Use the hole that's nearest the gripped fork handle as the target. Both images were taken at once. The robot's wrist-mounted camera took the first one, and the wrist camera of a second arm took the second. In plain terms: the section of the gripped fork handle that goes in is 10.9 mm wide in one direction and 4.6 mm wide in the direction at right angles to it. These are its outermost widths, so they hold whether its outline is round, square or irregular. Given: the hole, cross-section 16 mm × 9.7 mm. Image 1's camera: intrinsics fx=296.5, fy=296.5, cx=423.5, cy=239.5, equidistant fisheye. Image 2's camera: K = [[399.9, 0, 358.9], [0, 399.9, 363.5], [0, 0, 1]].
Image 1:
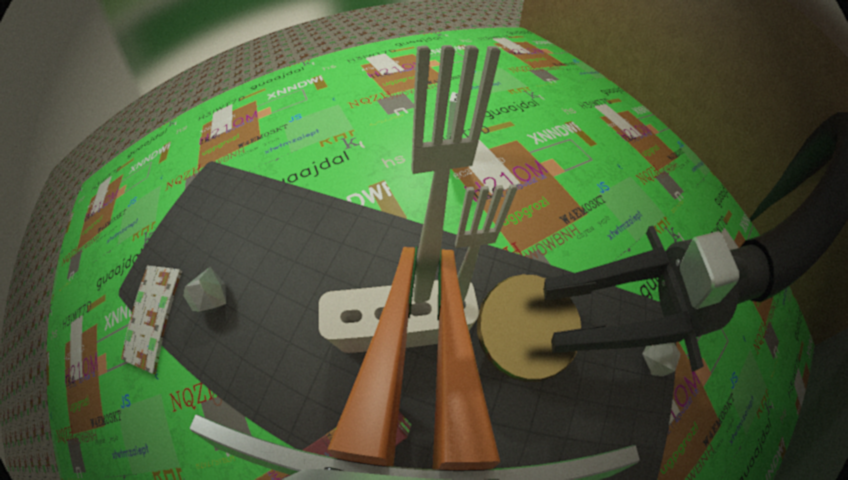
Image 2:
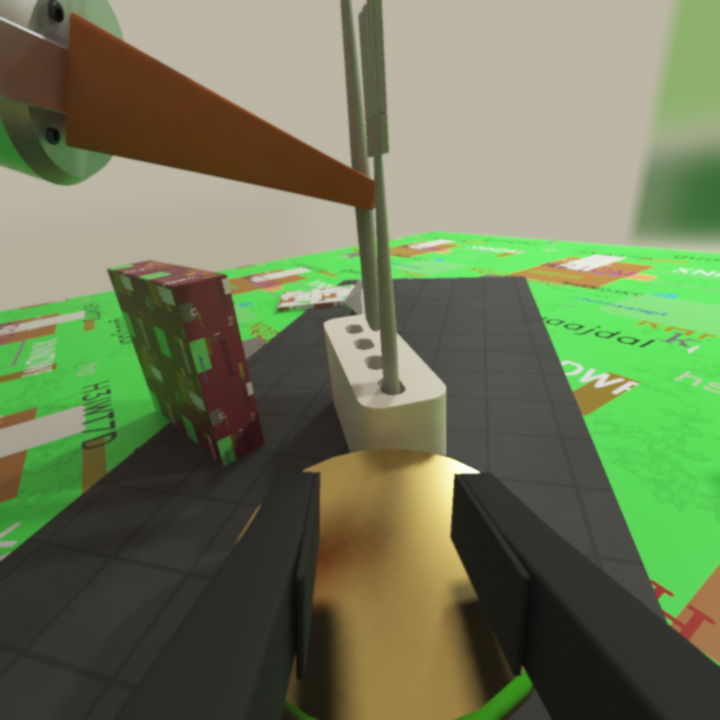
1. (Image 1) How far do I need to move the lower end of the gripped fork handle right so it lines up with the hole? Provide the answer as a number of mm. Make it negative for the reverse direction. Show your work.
Leading end at (421, 300), hole at (420, 309)
Gap along the axis ≈ 16.4 mm
Pushed straight in, it lands at (421, 308)
Its miss has a component of 0.7 px right
Scale that way ≈ 1.46 px/mm
Offset = 0.7 / 1.46 = 0.5 mm
=> -0.5
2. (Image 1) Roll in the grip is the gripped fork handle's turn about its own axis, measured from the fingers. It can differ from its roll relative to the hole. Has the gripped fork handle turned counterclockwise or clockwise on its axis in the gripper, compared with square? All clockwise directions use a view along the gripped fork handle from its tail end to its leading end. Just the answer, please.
Counterclockwise
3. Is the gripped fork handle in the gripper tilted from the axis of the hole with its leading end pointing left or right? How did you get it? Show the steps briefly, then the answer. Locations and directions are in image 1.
Leading end at (421, 300)
50 mm back along its center line: (426, 267)
If it were straight, that would be at (422, 265)
The difference has a component of 4.3 px right
At about 2.06 px/mm, that's 4.3 / 2.06 = 2.1 mm
Its tail end leans asin(2.1 / 50) = 2° that way, so its leading end points left
=> Left
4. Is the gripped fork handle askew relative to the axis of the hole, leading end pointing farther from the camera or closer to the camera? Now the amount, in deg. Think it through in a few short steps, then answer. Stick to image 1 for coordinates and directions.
Leading end at (421, 300)
50 mm back along its center line: (426, 267)
If it were straight, that would be at (422, 265)
The difference has a component of 1.4 px closer to the camera
At about 1.84 px/mm, that's 1.4 / 1.84 = 0.8 mm
Its tail end leans asin(0.8 / 50) = 1° that way, so its leading end points farther from the camera
=> Farther, 1 deg
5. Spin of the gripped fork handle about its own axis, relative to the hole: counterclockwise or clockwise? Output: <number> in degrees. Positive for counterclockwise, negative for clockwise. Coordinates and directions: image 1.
7
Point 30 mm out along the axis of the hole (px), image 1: (420, 293)
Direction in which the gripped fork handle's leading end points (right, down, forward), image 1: [-0.06, 0.51, 0.86]
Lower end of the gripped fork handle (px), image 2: (374, 328)
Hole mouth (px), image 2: (375, 362)
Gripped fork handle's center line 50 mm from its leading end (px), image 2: (363, 207)
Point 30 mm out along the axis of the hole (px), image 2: (371, 298)
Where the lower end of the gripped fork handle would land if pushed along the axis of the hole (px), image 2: (376, 362)
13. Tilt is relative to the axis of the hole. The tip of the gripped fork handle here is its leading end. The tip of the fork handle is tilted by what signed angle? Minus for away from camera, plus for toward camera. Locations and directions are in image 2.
-2°
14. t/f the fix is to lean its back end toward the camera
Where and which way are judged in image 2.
false
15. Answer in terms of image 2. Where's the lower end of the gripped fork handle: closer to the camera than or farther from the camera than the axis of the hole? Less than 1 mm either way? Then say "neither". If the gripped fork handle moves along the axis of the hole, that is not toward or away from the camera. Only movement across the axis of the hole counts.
neither
